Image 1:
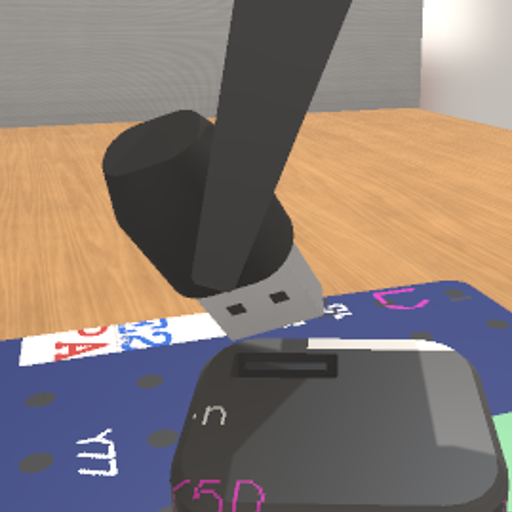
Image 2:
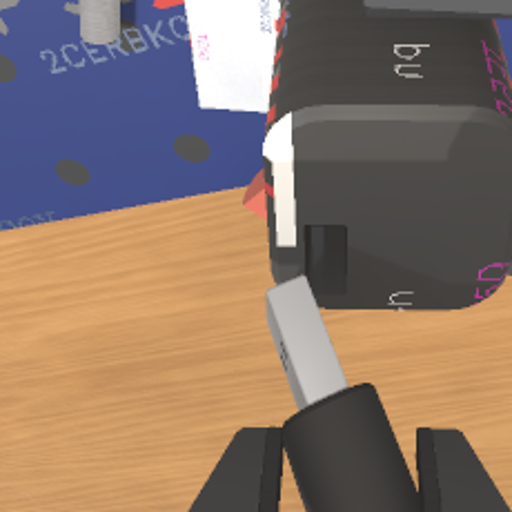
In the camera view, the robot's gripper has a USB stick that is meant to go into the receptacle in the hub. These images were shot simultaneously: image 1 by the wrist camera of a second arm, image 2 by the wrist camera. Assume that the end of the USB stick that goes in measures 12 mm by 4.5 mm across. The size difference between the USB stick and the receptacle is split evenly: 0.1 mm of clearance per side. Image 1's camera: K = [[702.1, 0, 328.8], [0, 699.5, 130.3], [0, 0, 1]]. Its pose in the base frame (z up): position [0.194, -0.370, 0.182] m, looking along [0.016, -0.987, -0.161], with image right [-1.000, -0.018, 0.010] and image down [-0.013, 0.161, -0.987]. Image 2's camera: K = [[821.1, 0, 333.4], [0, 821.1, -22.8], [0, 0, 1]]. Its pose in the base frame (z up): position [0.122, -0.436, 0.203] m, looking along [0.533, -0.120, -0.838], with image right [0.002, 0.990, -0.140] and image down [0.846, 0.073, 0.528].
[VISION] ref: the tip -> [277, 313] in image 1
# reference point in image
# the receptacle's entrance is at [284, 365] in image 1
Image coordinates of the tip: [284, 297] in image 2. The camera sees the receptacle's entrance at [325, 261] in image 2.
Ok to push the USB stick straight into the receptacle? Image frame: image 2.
Not yet. Swing the USB stick's tail end 25° left and 21° to the near side, pivoting on its tip. Move the USB stick 4 mm right and 1 mm to the near side. Then slide it straight in.

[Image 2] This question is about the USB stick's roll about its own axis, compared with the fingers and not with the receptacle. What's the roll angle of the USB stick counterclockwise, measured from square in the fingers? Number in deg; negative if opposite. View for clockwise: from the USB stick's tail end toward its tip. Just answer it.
-5

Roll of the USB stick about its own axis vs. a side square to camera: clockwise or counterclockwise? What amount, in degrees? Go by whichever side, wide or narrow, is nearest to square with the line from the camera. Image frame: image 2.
6° clockwise

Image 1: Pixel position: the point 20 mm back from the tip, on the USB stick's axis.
[200, 209]

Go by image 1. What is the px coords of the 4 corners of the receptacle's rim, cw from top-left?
[235, 352], [337, 353], [337, 378], [229, 377]

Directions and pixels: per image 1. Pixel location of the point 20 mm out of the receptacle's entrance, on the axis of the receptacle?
[281, 206]

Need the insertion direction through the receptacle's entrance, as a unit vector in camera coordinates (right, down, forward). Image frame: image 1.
[0.00, 0.96, 0.29]

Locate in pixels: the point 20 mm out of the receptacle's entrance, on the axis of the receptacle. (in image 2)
[321, 437]

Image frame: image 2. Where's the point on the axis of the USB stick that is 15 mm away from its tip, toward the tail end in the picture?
[337, 439]

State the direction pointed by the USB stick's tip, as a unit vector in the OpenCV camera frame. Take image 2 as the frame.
[-0.39, -0.75, 0.54]

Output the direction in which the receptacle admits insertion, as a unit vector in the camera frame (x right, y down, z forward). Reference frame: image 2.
[0.01, -0.54, 0.84]

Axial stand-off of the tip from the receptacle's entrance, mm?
4 mm

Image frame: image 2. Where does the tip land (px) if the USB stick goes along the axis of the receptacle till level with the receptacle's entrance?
[286, 267]

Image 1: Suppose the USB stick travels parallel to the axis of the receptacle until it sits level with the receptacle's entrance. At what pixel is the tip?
[278, 342]

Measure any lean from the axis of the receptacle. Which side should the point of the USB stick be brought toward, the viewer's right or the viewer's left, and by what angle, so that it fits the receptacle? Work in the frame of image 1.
The viewer's left, 22°

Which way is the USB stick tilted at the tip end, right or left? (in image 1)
Right
